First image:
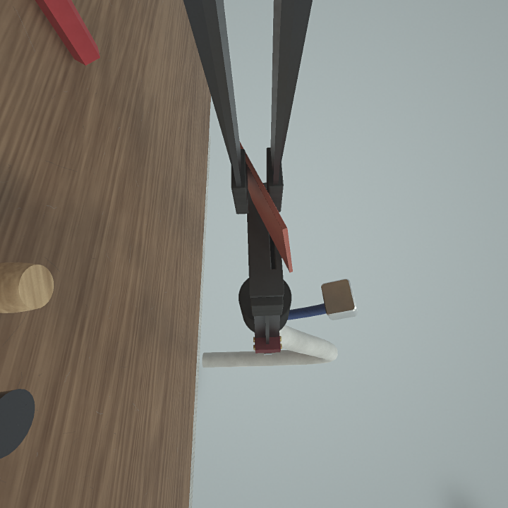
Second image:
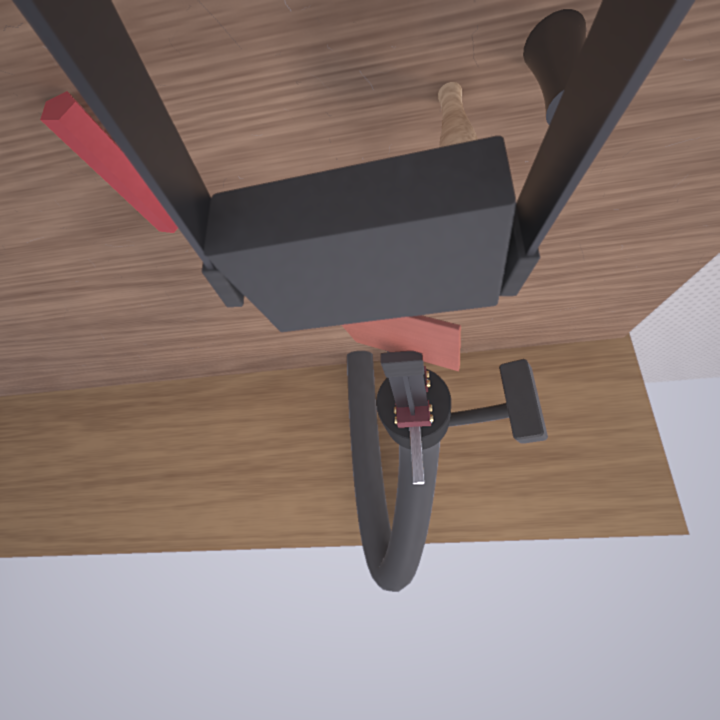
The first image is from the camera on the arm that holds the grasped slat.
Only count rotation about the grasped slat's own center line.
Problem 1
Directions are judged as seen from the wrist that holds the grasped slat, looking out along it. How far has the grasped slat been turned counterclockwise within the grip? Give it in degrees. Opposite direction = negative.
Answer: 22
